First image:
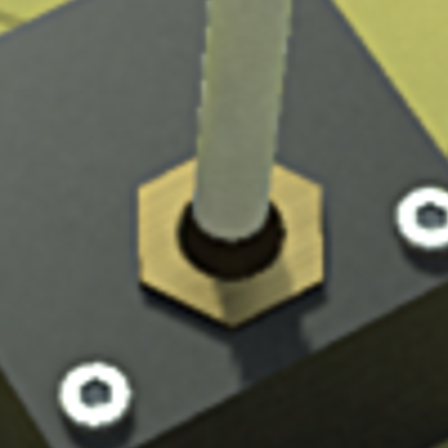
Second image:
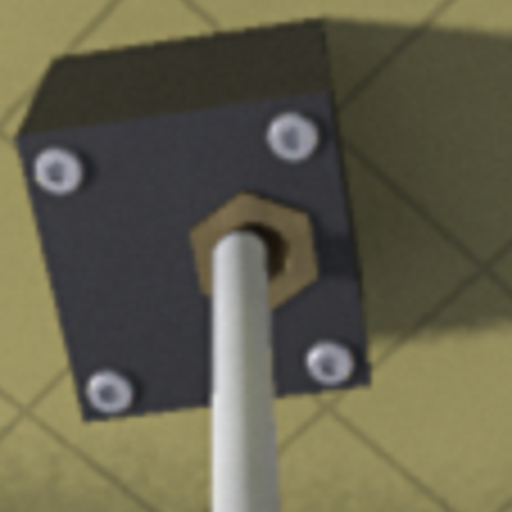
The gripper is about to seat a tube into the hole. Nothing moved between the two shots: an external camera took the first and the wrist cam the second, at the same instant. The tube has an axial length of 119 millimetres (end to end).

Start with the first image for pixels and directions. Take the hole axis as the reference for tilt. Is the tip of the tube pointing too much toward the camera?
No

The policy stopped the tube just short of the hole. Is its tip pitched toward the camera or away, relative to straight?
Its tip is pitched away from the camera.

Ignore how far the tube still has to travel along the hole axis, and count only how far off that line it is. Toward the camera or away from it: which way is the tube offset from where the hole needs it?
Away

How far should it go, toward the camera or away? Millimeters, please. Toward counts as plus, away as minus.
+2.0 mm
